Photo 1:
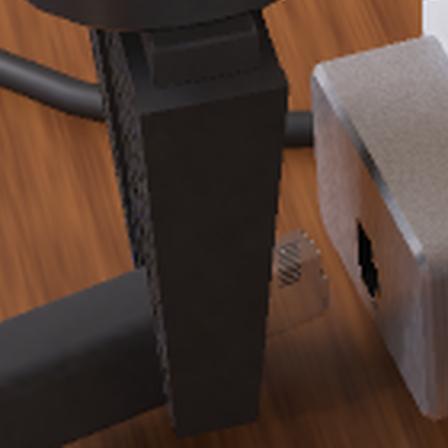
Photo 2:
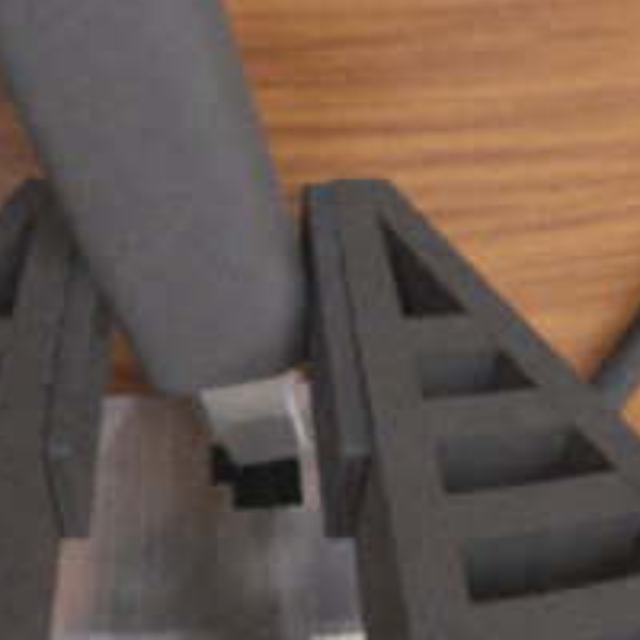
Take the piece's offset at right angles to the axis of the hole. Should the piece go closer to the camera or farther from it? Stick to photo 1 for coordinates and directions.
Closer
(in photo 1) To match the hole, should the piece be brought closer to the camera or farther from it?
Closer
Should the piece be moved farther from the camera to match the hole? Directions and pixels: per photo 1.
No
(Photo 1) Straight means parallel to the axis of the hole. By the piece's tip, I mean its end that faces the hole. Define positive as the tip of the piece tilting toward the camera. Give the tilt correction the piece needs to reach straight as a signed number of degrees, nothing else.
7
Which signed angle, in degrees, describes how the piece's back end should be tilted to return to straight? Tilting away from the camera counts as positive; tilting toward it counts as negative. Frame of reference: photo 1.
+7°
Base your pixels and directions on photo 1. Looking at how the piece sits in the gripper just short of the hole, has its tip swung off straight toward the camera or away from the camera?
Its tip has swung 7° away from the camera.
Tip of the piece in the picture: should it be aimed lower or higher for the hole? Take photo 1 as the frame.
lower
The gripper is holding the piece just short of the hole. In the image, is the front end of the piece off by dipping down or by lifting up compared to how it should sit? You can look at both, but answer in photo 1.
up
